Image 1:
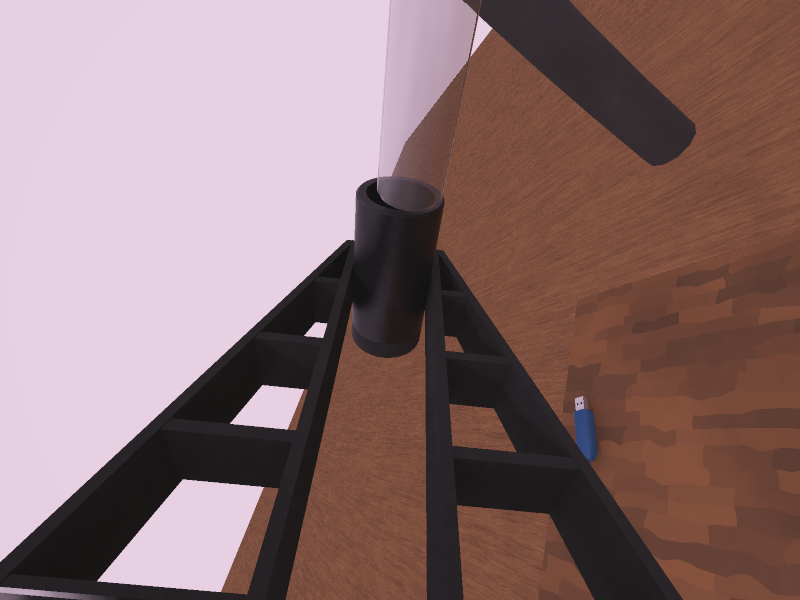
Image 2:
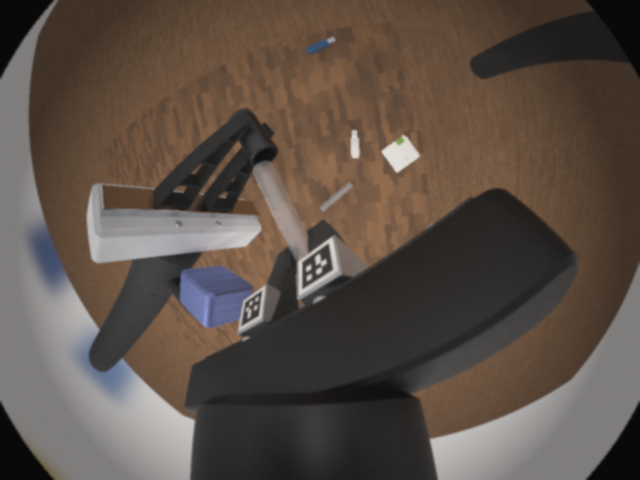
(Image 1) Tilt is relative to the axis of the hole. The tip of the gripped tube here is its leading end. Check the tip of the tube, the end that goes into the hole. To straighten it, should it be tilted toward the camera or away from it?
Toward the camera
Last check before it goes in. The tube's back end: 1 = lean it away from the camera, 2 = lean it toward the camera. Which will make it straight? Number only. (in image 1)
1
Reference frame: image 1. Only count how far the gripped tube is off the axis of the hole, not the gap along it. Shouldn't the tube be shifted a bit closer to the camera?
No
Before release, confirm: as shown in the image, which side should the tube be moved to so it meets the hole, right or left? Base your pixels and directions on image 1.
Left
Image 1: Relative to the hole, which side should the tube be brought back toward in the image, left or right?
Left
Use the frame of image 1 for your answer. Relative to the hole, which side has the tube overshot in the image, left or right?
Right
